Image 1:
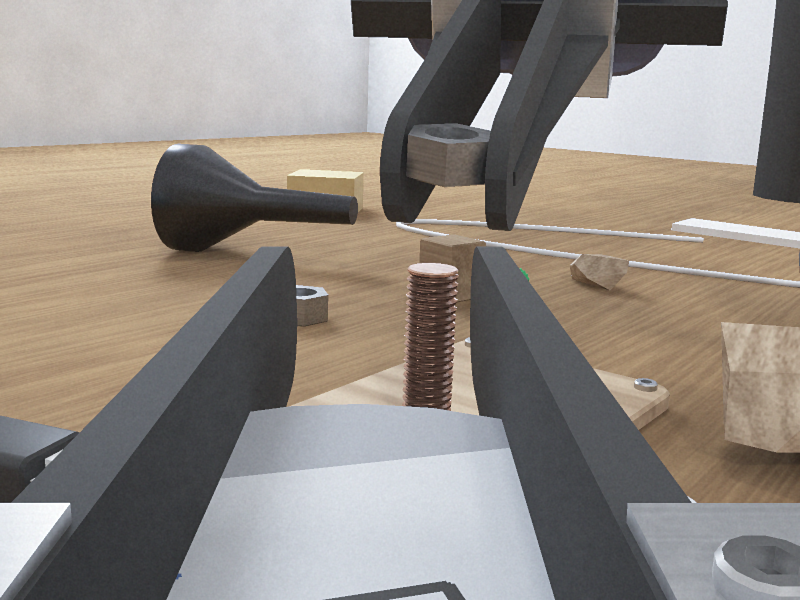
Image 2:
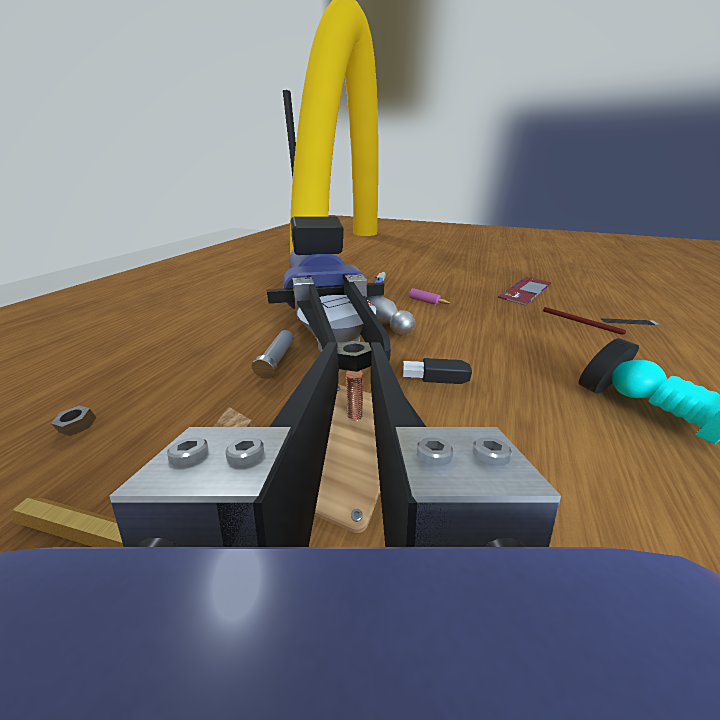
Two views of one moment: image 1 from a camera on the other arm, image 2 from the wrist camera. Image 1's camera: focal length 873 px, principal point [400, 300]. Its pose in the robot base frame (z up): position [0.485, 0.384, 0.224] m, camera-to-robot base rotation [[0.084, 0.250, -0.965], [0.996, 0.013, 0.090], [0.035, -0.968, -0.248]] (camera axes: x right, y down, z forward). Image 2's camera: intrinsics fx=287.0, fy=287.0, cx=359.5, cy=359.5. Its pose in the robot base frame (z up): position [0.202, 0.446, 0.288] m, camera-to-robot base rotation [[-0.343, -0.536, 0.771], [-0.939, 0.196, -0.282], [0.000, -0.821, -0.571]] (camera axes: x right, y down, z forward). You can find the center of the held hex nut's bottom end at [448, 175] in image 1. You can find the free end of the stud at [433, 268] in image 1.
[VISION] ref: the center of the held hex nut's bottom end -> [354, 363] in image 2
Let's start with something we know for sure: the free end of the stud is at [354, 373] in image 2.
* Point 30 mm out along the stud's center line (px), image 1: [440, 105]
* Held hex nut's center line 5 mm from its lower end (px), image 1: [450, 150]
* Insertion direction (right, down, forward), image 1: [-0.04, 0.97, 0.25]
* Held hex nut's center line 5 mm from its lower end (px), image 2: [354, 354]
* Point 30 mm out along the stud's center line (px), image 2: [353, 326]
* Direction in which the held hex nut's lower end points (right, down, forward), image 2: [0.05, 0.90, 0.44]
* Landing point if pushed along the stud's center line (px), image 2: [355, 388]
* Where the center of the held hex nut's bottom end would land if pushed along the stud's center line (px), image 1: [444, 255]
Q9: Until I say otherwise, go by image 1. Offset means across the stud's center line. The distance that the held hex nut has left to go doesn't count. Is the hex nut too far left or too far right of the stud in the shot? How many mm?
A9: Right, 2 mm
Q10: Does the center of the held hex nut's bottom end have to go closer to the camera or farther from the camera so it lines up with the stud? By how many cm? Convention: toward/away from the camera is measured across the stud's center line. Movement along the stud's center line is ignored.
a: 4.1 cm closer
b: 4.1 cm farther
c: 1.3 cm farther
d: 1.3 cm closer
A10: d
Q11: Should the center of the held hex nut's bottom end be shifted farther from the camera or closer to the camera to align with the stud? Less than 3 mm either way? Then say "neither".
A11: Closer
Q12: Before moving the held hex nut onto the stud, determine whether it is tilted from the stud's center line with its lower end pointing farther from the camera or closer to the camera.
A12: Farther
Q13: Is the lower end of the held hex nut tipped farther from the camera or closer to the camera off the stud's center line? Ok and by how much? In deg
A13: Farther, 9 degrees
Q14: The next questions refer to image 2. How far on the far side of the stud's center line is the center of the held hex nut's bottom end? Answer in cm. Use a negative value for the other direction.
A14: -1.3
